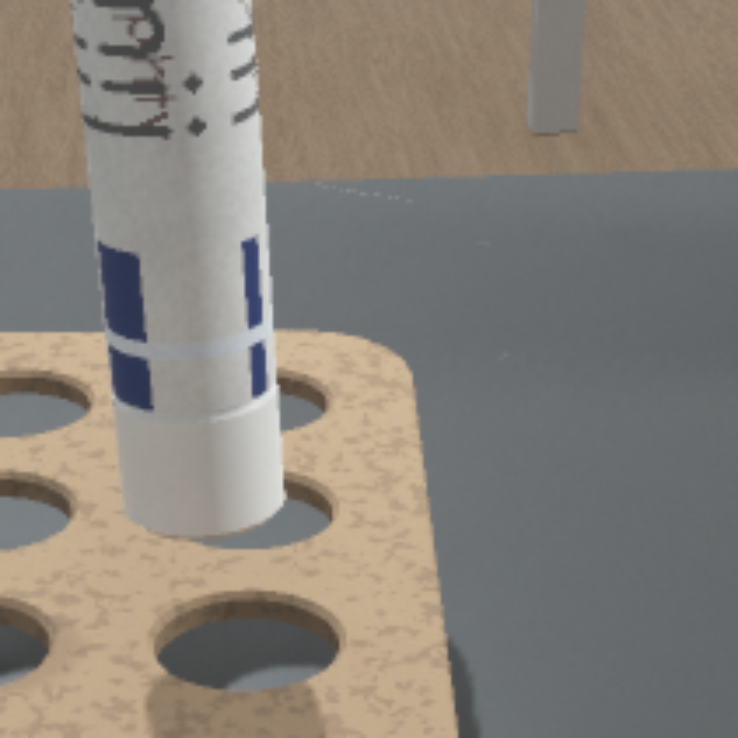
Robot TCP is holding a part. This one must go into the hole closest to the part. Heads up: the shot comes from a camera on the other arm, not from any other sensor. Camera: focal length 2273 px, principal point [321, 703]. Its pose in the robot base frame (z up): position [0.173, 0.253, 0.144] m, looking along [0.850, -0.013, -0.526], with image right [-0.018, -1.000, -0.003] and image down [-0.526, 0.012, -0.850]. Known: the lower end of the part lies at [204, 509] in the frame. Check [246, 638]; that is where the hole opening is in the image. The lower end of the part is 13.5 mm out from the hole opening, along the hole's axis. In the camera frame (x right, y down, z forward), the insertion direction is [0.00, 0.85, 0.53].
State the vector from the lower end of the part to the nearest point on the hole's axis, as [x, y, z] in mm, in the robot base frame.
[-1.7, -3.8, 0.0]
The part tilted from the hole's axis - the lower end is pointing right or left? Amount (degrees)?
Right, 2.7 degrees
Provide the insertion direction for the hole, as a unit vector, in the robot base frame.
[0.00, 0.00, -1.00]
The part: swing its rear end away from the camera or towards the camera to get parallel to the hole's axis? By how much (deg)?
Towards, 1.5 degrees
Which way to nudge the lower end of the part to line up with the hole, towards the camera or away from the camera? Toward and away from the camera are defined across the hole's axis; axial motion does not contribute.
Towards
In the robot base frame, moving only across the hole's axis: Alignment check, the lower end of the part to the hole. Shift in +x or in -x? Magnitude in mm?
-x, 2 mm
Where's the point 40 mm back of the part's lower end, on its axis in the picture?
[170, 100]
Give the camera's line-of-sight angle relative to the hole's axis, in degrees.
59.9 degrees
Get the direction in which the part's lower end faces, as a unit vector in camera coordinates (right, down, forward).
[0.05, 0.86, 0.51]
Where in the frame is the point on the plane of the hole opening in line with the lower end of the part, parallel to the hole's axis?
[208, 630]
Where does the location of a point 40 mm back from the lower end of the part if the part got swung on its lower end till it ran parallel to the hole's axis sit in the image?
[191, 103]
